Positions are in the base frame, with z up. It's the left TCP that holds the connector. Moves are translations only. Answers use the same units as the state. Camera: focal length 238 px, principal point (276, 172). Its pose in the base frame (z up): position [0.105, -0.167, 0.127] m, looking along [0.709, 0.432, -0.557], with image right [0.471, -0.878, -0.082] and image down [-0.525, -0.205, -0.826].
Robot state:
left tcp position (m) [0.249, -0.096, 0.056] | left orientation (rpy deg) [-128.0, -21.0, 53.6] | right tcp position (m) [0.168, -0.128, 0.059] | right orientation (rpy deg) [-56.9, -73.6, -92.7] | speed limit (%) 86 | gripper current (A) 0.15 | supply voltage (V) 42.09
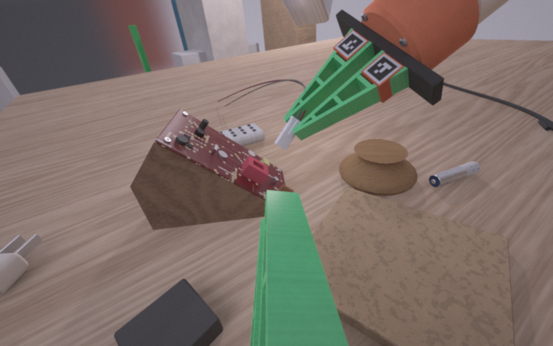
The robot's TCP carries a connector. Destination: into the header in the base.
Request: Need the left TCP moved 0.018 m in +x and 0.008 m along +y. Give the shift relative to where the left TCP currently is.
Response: [0.018, 0.008, 0.000]
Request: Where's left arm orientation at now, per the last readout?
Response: [-128.0, -21.0, 53.6]
